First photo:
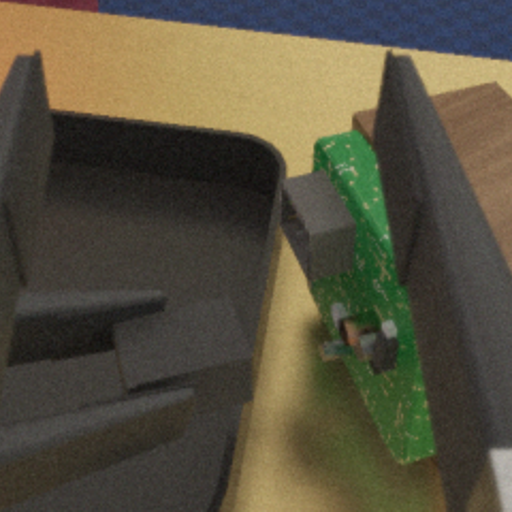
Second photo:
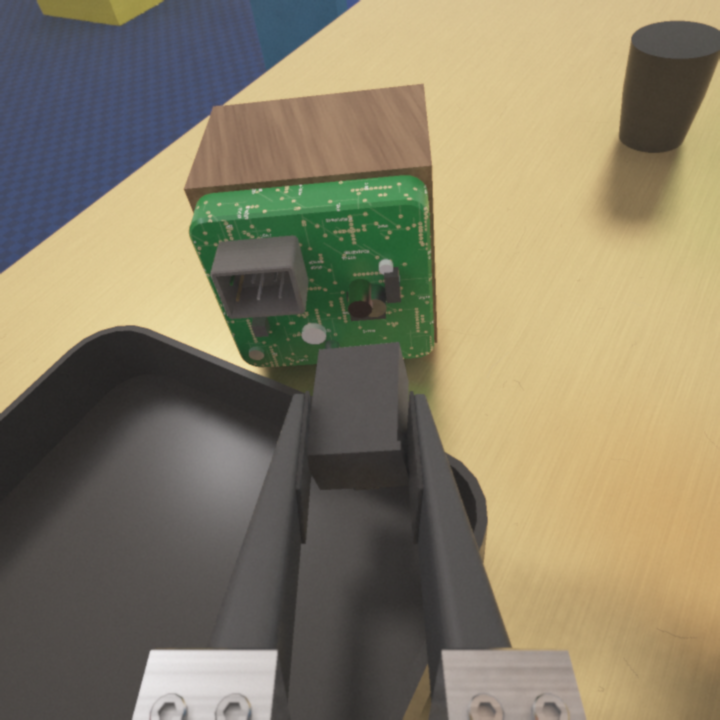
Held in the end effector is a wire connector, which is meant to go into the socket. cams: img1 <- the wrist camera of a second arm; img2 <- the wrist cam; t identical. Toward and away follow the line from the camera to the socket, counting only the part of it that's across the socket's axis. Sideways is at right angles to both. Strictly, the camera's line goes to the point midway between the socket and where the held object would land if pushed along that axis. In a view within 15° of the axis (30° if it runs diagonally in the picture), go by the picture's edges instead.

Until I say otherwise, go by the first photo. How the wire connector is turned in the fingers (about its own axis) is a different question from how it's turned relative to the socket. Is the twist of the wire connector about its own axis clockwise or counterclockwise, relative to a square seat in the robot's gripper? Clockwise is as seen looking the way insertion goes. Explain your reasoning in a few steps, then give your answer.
Across its tip, its midline runs from [230, 317] to [253, 378]
Square in the fingers, that would run from [230, 312] to [253, 384]
So it's rolled about 12° counterclockwise
So: Counterclockwise

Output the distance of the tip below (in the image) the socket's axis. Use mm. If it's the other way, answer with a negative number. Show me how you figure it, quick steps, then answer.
Tip at [241, 347], socket at [293, 229]
Gap along the axis ≈ 24.8 mm
Pushed straight in, it lands at [337, 320]
Its miss has a component of 98.4 px down in the image
Scale that way ≈ 4.11 px/mm
Offset = 98.4 / 4.11 = 23.9 mm
So: 23.9

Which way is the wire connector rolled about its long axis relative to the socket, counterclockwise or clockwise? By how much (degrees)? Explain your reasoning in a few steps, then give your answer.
Across its tip, its midline runs from [230, 317] to [253, 378]
Matched to the socket, that would run from [230, 315] to [253, 381]
So it's rolled about 5° counterclockwise
So: 5° counterclockwise

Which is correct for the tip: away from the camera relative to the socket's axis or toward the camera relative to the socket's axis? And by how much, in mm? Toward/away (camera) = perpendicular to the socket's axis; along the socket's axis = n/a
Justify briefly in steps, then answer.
The first photo: tip at [241, 347], socket at [293, 229]
The second photo: tip at [364, 364], socket at [259, 294]
Let g be the gap along the axis, d the offset away from the first photo's camera, and s the offset downward in the first photo
s ≈ 23.9 mm
In the first photo it looks 18.9 mm out along the axis: 0.96 g + 0.28 d - 0.01 s = 18.9
In the second photo it looks 11.4 mm out along the axis: 0.71 g + 0.68 d + 0.2 s = 11.4
Solving: g = 24.6 mm, d = -15.9 mm
So: 15.9 mm toward

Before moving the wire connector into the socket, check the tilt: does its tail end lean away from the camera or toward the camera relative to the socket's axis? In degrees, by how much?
1° away

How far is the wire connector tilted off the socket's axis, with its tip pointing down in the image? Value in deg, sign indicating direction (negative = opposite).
2

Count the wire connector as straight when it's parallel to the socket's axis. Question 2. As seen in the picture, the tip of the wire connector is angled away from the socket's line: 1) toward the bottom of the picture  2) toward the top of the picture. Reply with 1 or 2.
1

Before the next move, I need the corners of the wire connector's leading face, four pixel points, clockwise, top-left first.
[229, 296], [252, 356], [253, 400], [230, 339]

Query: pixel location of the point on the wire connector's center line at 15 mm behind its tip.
[179, 362]

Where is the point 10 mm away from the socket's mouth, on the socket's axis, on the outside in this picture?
[258, 238]

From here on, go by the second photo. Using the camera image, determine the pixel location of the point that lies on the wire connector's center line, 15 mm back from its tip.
[361, 416]

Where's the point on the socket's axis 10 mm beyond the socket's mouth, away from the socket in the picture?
[253, 321]

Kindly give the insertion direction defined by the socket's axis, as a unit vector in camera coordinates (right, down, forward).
[0.02, -0.77, 0.64]

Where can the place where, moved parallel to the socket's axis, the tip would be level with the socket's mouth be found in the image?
[366, 292]

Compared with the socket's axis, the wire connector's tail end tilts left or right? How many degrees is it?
2° left
